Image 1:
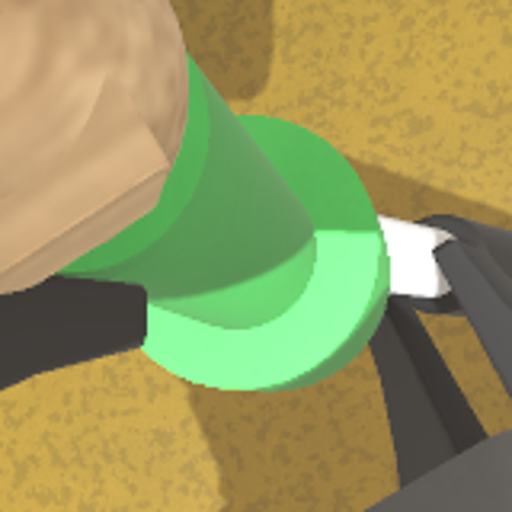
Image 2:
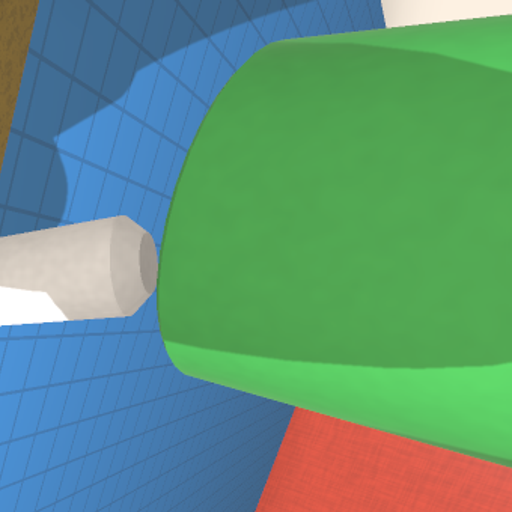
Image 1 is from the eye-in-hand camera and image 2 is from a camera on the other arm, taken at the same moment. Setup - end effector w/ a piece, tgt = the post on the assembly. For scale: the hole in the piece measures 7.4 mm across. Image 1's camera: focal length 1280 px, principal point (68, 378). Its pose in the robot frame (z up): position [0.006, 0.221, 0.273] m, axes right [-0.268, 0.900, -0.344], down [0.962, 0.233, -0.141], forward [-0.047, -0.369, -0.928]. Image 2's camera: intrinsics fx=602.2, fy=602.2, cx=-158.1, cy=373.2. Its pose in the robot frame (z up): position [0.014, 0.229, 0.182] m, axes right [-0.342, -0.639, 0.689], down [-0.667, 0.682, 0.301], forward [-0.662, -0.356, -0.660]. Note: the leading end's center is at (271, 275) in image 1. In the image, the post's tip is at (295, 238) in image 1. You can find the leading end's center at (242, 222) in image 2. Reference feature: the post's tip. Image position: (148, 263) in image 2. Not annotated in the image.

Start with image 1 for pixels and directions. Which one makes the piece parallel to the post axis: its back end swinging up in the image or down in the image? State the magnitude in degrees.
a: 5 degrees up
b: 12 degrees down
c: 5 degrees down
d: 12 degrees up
c
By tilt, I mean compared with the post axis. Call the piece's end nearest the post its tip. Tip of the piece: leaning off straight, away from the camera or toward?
Away
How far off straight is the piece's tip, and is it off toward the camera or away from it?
19°, away from the camera
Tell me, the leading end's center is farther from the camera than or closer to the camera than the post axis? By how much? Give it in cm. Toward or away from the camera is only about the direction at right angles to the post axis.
0.2 cm closer
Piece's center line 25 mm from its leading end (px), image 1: (216, 236)
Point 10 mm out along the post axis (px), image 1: (237, 228)
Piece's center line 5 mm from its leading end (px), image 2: (346, 232)
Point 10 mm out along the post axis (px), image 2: (334, 239)
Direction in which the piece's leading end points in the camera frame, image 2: [-0.59, -0.29, 0.75]
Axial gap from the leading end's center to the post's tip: 0.6 cm
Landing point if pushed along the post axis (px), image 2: (132, 239)
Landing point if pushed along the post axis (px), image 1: (305, 280)
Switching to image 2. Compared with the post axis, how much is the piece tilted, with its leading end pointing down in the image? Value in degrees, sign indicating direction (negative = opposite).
-16
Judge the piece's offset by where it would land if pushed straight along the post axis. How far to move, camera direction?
3 mm away from the camera.
